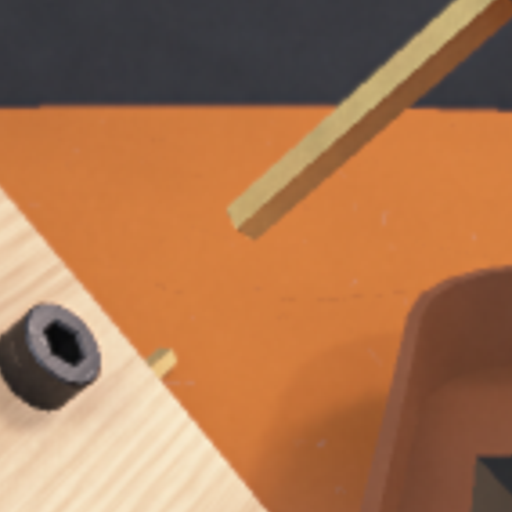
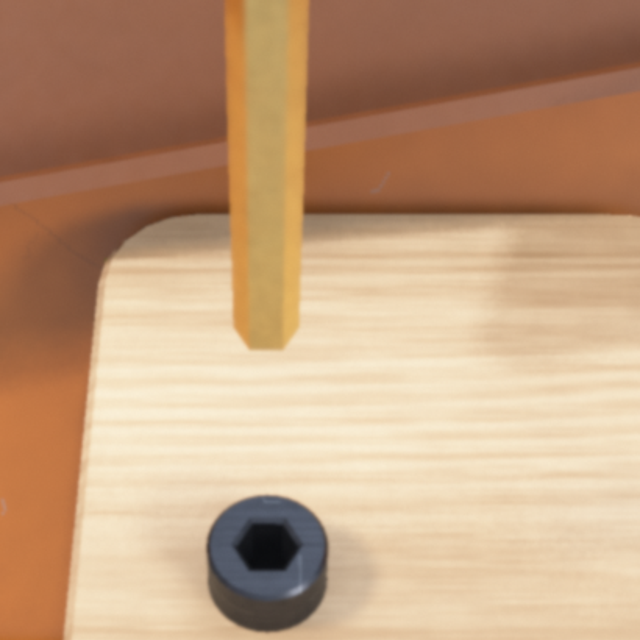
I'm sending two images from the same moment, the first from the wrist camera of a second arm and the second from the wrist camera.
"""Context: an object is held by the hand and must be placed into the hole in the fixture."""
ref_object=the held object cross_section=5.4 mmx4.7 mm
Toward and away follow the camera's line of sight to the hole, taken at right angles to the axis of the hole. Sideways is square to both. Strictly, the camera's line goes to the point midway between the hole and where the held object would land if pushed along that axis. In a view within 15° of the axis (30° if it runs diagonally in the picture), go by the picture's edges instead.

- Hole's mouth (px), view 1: (65, 342)
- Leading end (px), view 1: (243, 222)
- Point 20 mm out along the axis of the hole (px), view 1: (173, 252)
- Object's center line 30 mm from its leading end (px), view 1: (441, 46)
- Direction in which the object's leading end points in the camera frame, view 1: [-0.54, 0.49, 0.68]
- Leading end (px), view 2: (266, 329)
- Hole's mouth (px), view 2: (267, 544)
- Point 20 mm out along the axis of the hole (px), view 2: (266, 421)
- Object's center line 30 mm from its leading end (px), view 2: (266, 56)
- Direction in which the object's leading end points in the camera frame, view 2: [0.00, 0.62, 0.79]
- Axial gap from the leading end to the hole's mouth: 29.4 mm
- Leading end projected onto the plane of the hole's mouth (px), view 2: (267, 522)
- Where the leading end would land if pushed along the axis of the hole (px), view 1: (78, 357)

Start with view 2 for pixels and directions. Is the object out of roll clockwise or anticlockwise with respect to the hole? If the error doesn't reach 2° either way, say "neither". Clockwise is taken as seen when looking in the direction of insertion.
neither

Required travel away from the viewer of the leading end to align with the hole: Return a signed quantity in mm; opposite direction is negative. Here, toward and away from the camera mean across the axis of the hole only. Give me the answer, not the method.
-2.4

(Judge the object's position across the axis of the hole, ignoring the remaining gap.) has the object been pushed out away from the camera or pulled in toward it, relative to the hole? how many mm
pushed out away from the camera, 2.4 mm

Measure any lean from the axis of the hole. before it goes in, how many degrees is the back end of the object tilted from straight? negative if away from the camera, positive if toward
+2°

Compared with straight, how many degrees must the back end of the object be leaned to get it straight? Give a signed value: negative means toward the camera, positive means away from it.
+2°
